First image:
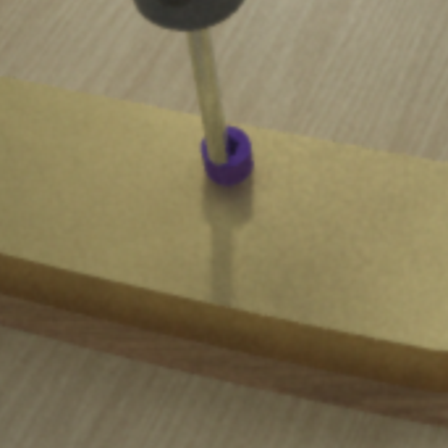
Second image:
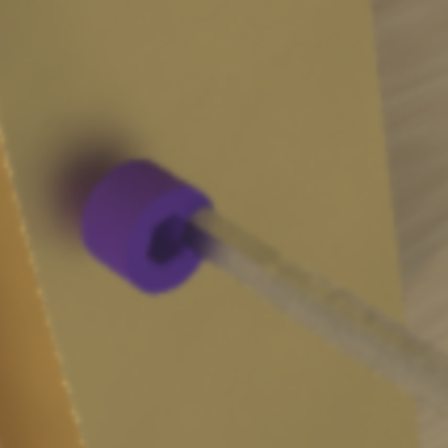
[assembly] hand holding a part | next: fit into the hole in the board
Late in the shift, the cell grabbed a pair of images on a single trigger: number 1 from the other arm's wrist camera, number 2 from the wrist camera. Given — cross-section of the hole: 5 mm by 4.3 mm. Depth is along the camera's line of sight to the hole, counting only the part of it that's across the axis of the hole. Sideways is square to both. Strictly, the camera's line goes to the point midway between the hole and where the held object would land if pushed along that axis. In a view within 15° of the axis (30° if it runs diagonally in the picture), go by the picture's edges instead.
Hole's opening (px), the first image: (225, 146)
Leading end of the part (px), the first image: (220, 156)
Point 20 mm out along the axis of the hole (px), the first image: (214, 82)
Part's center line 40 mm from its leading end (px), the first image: (196, 21)
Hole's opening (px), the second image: (171, 241)
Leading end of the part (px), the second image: (197, 228)
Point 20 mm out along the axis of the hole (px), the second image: (332, 345)
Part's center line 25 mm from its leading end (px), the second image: (403, 358)
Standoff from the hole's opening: 0 mm
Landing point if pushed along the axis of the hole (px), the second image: (196, 227)
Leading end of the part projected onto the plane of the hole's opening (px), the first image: (220, 157)
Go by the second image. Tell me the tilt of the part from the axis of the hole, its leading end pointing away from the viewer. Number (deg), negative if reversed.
0
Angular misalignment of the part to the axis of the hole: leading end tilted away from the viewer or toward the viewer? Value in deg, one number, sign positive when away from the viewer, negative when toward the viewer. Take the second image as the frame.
0
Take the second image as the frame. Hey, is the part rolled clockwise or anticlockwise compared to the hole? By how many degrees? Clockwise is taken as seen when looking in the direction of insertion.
Can't tell exactly from this view: probably between 22° clockwise and 6° anticlockwise. I'd look again from closer, or from another side.
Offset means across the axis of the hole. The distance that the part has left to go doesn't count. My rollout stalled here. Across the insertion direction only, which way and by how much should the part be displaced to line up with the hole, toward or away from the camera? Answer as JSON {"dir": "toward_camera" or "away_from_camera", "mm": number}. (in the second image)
{"dir": "toward_camera", "mm": 2}
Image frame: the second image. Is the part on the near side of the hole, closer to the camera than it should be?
No
